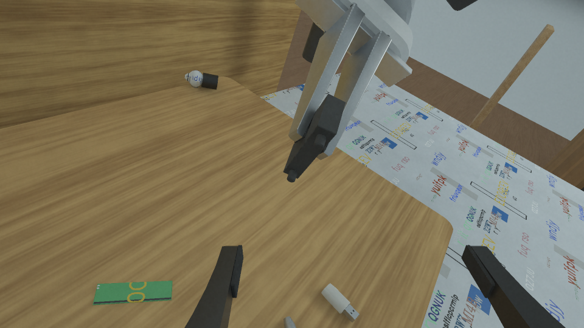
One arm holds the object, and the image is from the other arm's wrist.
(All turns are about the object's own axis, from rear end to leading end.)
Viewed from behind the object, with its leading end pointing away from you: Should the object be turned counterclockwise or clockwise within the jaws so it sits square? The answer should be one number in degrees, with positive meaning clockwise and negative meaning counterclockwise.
-14.0
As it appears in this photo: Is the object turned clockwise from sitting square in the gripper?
no
